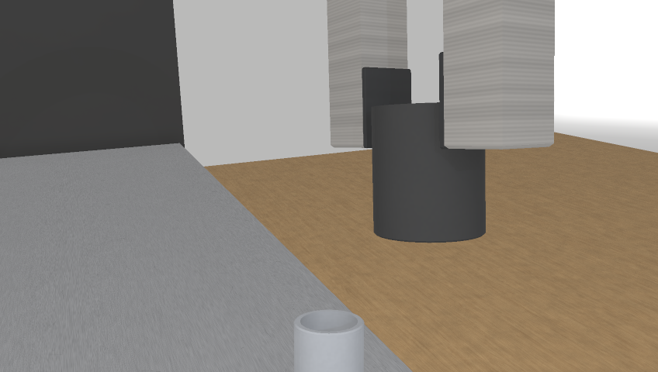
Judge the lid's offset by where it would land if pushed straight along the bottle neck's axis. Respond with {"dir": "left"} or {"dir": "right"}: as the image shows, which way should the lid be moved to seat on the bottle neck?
{"dir": "left"}

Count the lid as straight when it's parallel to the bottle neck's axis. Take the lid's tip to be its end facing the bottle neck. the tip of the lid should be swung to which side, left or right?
left

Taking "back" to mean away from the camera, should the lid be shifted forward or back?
back
